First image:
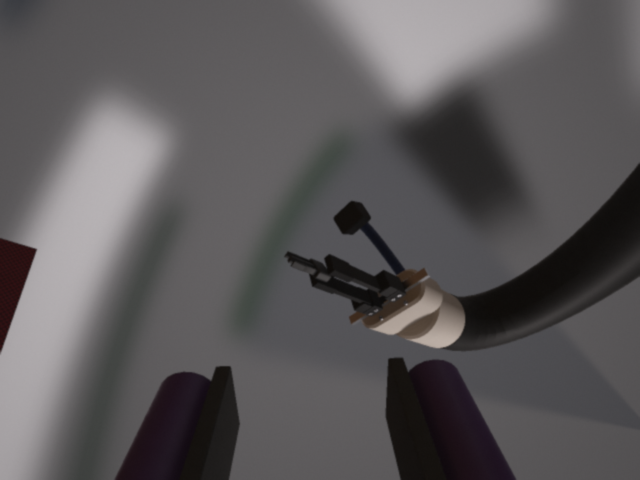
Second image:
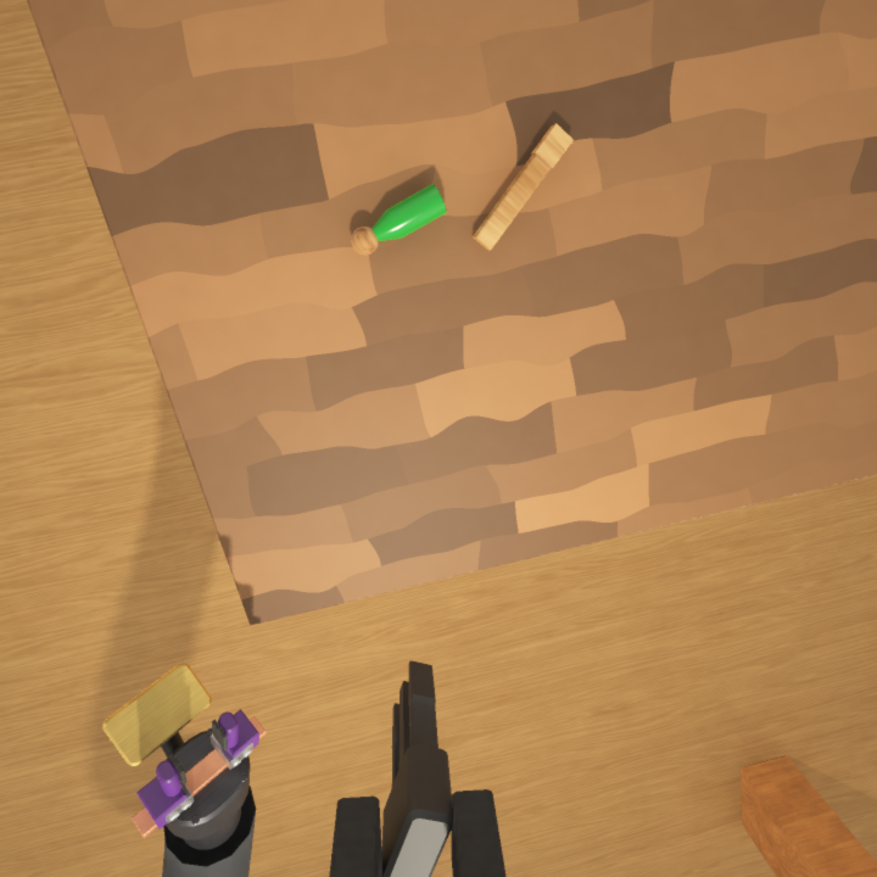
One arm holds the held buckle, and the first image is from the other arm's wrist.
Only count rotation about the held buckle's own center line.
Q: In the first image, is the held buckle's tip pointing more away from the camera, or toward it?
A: Toward

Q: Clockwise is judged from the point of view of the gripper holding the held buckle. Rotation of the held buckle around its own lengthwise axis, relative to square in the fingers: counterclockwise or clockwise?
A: Clockwise

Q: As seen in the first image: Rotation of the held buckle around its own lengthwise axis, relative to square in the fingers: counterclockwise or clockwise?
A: Counterclockwise

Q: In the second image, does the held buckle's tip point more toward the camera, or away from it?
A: Away

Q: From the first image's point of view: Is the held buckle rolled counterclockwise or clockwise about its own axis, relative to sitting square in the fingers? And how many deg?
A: 18° counterclockwise
